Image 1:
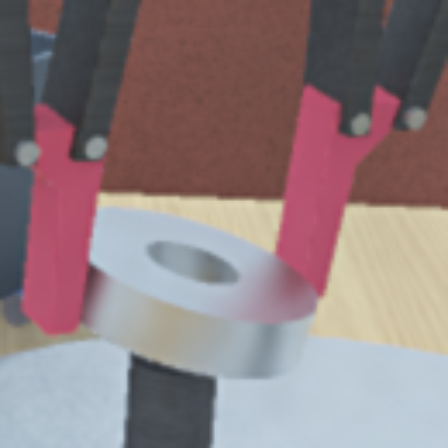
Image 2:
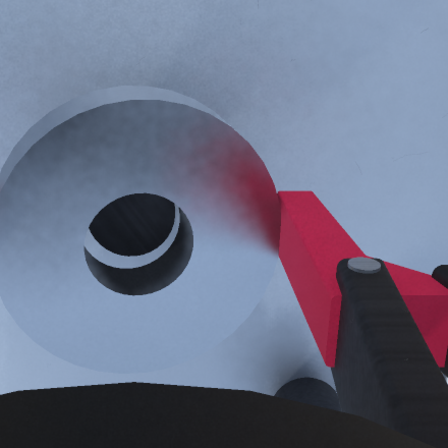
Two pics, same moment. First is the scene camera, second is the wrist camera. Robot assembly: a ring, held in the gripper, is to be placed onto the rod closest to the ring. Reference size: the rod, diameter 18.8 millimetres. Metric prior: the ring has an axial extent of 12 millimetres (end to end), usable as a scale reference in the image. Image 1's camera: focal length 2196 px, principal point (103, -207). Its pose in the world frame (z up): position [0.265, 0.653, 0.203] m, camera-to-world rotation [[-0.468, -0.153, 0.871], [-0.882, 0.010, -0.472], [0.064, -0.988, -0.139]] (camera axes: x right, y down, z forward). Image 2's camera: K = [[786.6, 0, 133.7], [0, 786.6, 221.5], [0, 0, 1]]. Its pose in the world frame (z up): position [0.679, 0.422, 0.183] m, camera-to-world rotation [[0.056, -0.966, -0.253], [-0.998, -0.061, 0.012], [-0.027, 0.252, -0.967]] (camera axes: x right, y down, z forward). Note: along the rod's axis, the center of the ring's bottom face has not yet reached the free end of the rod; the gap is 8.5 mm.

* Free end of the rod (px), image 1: (174, 357)
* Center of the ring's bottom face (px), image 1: (175, 317)
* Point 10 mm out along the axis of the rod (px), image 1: (177, 311)
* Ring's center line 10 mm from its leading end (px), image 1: (189, 273)
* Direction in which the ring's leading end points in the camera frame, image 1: [-0.28, 0.95, 0.14]
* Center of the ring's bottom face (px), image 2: (129, 221)
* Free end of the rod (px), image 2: (130, 213)
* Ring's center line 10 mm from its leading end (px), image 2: (137, 240)
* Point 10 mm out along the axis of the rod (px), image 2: (128, 225)
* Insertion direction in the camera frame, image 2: [0.03, -0.25, 0.97]
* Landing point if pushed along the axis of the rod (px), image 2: (130, 211)
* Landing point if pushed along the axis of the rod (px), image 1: (173, 356)
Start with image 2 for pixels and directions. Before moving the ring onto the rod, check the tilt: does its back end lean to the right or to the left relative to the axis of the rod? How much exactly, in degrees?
10° right
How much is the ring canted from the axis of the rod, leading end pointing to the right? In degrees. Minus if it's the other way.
-10
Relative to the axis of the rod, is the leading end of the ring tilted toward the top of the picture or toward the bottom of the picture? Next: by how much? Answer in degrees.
7° up
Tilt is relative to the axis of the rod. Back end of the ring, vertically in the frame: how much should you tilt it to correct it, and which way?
7°, up
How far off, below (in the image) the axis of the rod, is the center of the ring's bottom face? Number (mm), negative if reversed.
-0.5
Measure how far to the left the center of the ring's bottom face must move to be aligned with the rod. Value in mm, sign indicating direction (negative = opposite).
0.1
